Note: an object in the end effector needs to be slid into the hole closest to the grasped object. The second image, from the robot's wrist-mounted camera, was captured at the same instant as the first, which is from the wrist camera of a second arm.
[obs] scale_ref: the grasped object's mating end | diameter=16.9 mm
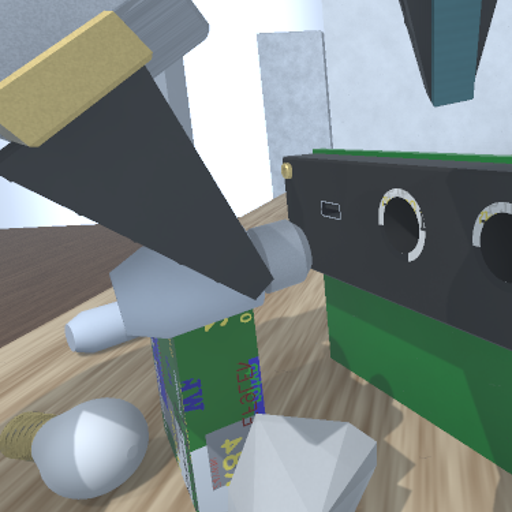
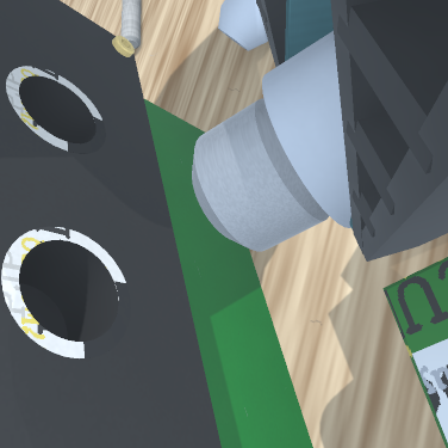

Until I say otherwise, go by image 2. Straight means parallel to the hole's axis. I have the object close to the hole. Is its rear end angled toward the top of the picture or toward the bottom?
Bottom

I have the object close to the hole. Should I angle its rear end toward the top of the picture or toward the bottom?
Top

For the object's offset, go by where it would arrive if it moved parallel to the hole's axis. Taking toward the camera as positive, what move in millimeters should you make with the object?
-2 mm

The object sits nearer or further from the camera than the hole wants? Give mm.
Nearer, 2 mm.

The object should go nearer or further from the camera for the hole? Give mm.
Further, 2 mm.

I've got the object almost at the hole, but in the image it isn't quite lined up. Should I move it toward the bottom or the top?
top

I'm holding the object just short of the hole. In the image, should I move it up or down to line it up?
up

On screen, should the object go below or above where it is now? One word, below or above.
above
